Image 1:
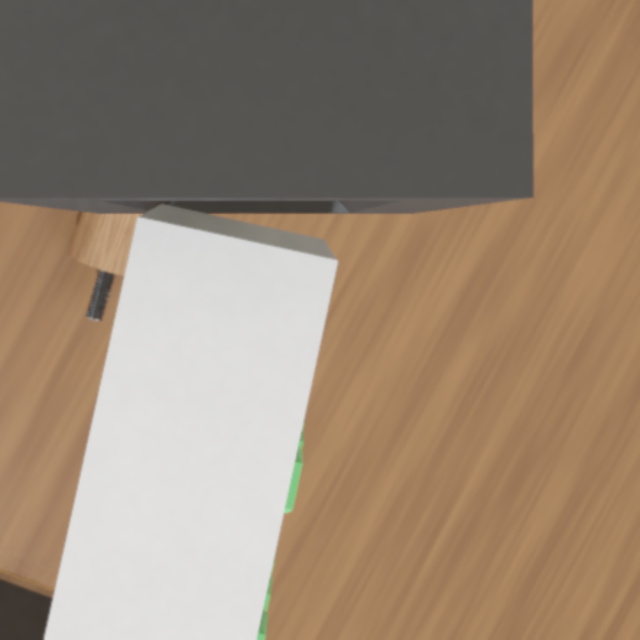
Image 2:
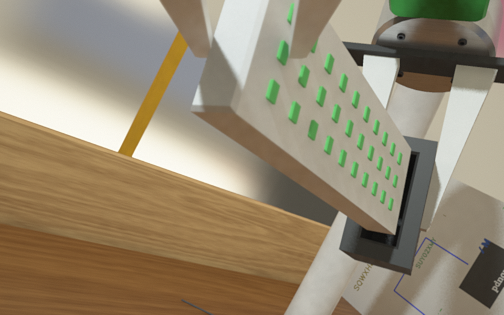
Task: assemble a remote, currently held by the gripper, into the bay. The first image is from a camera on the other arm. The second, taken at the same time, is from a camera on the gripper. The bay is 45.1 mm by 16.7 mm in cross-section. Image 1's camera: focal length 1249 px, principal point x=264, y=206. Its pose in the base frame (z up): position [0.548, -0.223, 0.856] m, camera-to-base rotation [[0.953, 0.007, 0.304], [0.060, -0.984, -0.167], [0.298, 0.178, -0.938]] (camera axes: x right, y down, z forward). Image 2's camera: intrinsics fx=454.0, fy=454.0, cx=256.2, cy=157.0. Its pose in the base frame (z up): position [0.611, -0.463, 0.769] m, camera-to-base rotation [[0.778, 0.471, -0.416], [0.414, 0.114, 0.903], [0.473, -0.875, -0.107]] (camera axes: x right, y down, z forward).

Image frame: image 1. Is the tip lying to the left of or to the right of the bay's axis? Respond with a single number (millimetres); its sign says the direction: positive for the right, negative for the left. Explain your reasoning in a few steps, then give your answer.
Tip at x=255, y=228, bay at x=253, y=208
Gap along the axis ≈ 1.6 mm
Pushed straight in, it lands at x=255, y=207
Its miss has a component of 2.3 px to the right
Scale that way ≈ 12.35 px/mm
Offset = 2.3 / 12.35 = 0.2 mm
=> 0.2
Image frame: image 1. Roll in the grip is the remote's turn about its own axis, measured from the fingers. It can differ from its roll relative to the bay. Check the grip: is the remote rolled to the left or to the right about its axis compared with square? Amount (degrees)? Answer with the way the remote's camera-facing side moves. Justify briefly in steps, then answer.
Across its tip, its midline runs from x=190, y=214 to x=320, y=242
Square in the fingers, that would run from x=195, y=215 to x=318, y=241
So it's rolled about 17° to the right
=> right, 17°
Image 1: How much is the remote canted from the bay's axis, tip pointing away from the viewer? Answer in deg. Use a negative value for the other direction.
0
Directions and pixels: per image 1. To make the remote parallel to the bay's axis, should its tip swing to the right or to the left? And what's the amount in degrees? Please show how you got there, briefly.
Tip at x=255, y=228
20 mm back along its center line: x=202, y=473
If it were straight, that would be at x=255, y=479
The difference has a component of 53.5 px to the left
At about 12.57 px/mm, that's 53.5 / 12.57 = 4.3 mm
Its tail end leans asin(4.3 / 20) = 12° that way, so its tip points to the right
=> left, 12°
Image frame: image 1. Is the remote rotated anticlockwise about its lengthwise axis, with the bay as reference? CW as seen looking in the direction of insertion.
yes
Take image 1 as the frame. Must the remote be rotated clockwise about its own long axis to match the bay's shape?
yes
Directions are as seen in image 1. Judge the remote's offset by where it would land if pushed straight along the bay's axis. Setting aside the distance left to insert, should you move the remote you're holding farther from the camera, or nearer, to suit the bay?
Farther
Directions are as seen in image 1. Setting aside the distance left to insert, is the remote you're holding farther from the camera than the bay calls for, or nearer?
Nearer
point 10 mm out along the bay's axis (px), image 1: x=253, y=330
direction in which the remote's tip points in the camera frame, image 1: [0.21, -0.98, 0.03]
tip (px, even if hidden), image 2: x=389, y=189
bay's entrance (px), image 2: x=388, y=195
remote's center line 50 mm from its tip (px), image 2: x=356, y=154
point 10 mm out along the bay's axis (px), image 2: x=387, y=190
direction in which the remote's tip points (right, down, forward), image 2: [0.50, 0.33, 0.80]
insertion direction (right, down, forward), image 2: [0.31, 0.28, 0.91]
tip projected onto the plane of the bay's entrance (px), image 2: x=390, y=190
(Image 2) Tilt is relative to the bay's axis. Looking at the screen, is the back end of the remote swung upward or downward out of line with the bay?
upward
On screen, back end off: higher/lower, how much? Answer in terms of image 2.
Higher, 4°
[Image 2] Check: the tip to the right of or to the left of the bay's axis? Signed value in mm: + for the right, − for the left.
0.9
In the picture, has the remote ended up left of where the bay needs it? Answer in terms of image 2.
No
